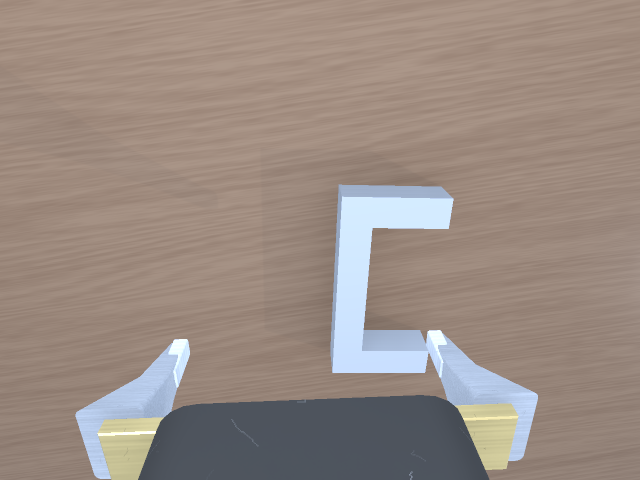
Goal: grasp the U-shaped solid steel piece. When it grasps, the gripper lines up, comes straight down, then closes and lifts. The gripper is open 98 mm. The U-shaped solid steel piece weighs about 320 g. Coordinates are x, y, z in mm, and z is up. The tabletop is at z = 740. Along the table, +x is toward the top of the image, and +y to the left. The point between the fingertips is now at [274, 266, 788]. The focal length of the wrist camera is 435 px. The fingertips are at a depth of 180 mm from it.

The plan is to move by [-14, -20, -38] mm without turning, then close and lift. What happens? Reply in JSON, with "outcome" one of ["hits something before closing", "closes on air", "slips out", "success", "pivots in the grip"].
{"outcome": "success"}
